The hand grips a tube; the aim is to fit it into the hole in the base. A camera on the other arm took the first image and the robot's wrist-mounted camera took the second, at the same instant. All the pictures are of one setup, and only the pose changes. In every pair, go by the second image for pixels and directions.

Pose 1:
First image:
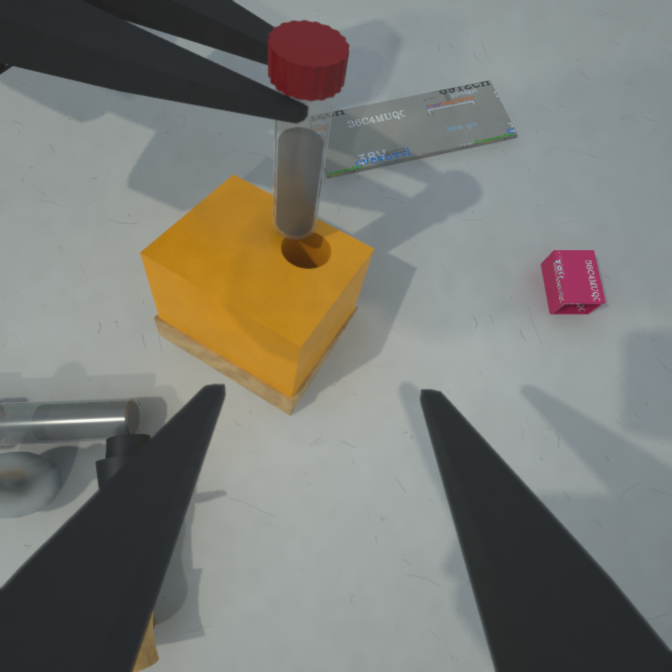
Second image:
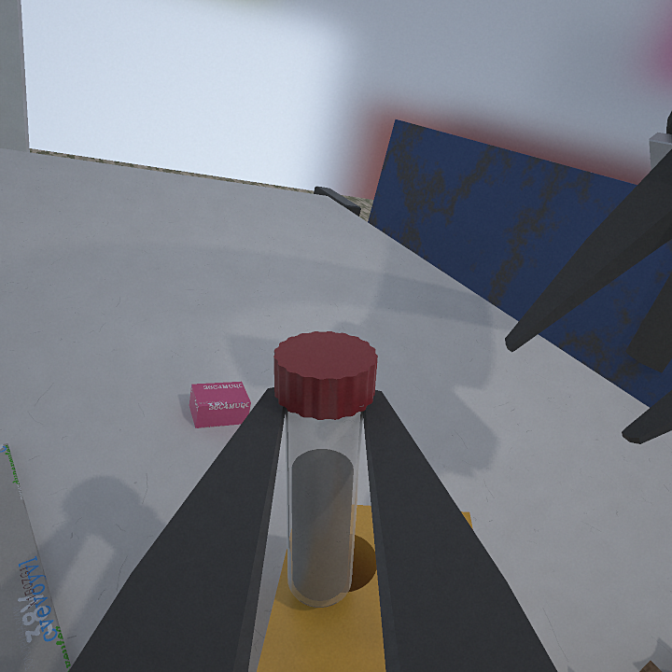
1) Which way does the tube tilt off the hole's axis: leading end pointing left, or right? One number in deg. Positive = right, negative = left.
-4

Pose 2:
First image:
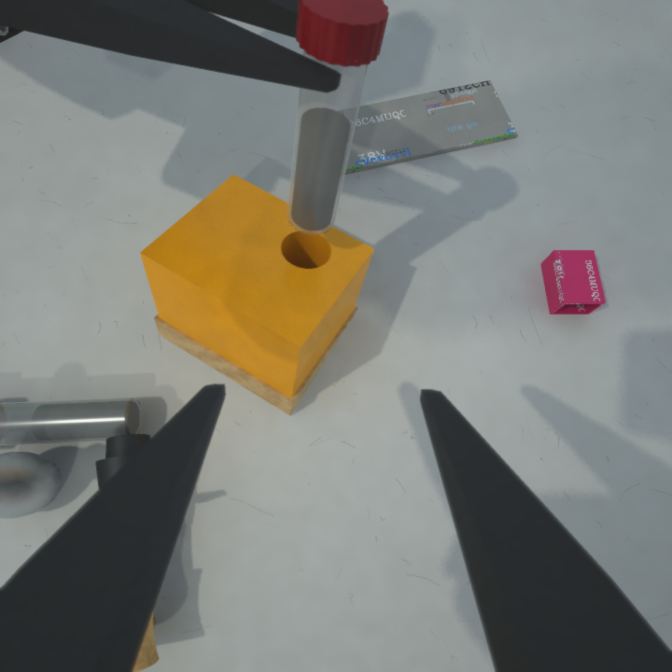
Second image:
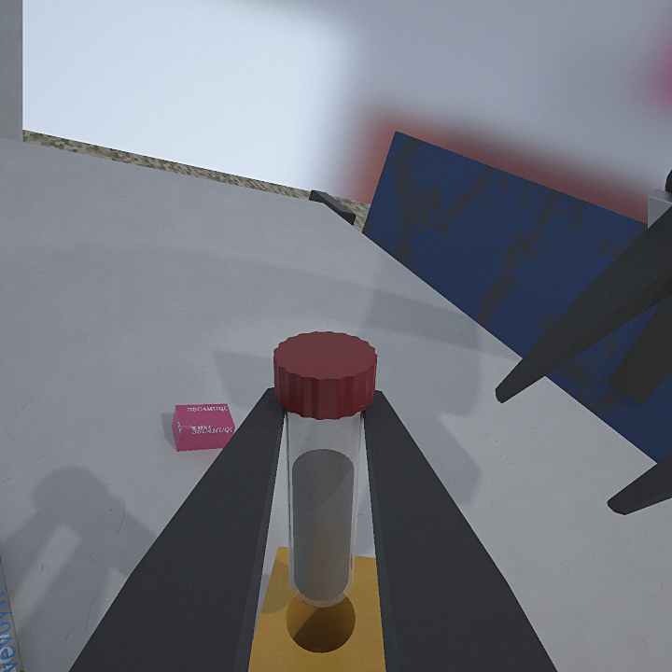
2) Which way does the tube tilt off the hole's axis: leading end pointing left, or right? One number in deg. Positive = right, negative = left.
0
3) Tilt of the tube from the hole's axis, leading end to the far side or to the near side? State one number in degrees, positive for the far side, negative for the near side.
0

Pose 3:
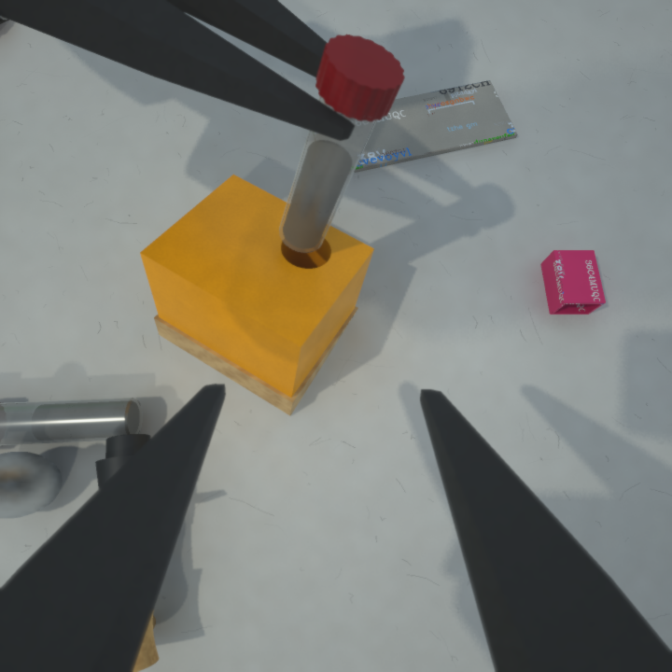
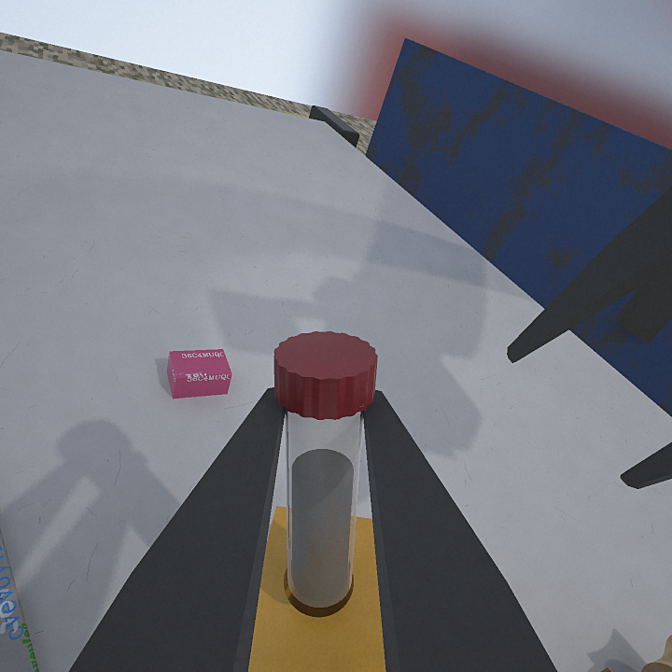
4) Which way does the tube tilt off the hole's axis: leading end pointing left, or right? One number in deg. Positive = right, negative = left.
+1
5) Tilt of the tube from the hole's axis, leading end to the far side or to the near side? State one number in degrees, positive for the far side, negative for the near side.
-9
